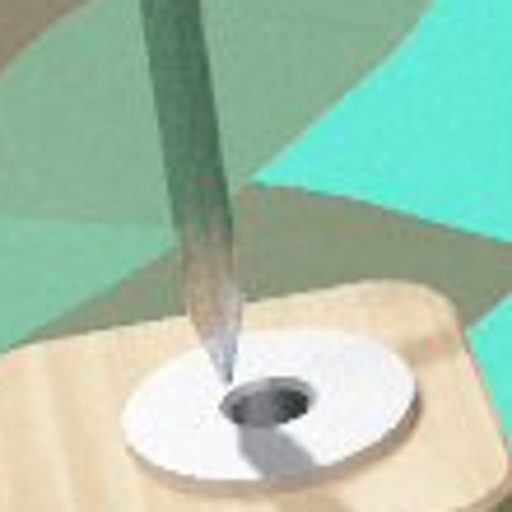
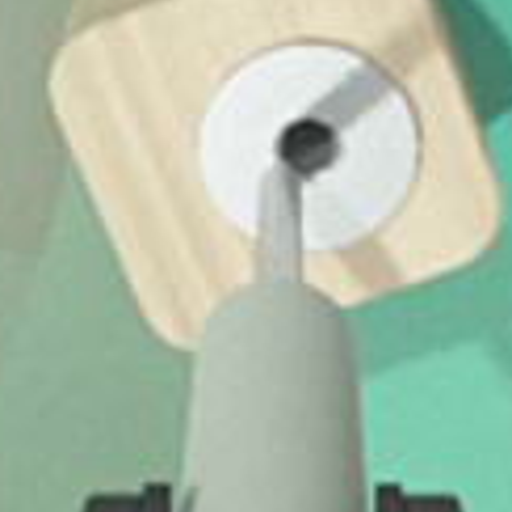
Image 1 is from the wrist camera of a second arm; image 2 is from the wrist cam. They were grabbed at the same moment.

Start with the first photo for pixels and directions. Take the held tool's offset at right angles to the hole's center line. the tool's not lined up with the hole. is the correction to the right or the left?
to the right
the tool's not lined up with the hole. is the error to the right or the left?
to the left
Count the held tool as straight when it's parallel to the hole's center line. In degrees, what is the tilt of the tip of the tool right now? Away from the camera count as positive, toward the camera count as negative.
-2°
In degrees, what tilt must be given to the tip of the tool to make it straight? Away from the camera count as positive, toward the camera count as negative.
+2°
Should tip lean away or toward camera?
away
